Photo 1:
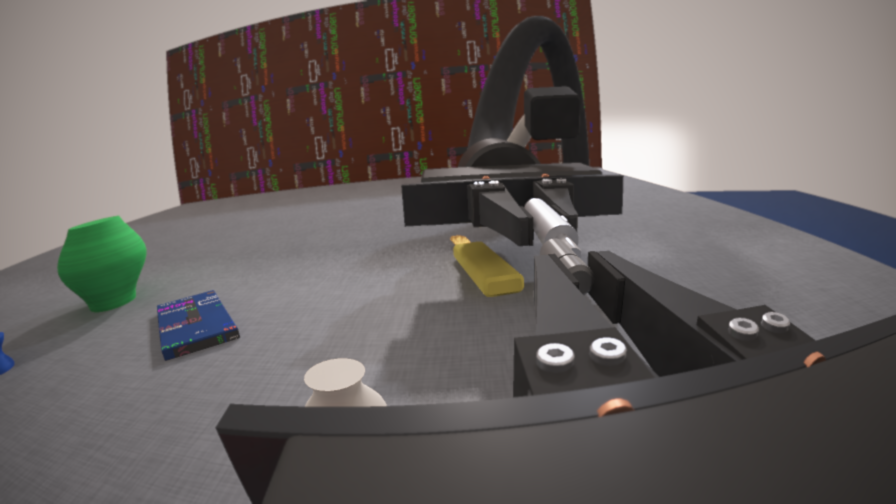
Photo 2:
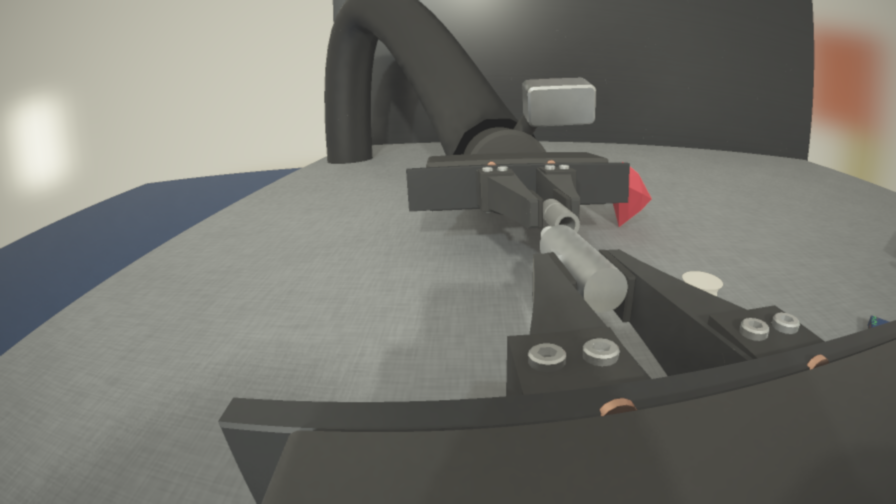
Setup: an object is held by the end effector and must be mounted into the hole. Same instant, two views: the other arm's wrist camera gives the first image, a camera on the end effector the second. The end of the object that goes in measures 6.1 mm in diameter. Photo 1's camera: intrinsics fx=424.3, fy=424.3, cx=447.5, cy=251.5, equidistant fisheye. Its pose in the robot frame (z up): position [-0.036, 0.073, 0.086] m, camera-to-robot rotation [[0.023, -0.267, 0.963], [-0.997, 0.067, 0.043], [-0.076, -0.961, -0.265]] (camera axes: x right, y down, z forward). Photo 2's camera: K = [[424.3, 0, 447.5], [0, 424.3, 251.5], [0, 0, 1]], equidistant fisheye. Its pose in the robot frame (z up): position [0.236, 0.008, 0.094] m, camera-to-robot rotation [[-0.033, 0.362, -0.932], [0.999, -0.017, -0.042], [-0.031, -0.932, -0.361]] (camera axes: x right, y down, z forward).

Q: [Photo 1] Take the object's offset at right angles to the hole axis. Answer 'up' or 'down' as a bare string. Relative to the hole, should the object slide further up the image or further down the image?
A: up

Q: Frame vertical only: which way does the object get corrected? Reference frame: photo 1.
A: Toward the top

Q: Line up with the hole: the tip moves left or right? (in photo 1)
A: Left

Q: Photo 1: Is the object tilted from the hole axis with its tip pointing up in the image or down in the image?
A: Down

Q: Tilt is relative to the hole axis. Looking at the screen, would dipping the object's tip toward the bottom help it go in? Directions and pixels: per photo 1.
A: No
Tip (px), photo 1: (573, 255)
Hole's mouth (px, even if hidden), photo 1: (554, 252)
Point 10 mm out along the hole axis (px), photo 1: (546, 243)
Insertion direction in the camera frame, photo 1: [0.03, 0.31, -0.95]
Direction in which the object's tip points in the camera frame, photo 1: [0.03, 0.36, -0.93]
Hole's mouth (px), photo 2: (567, 225)
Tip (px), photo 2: (548, 234)
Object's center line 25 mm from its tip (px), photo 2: (568, 253)
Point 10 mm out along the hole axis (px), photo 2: (575, 233)
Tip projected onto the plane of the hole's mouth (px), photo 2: (547, 232)
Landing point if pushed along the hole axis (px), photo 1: (575, 258)
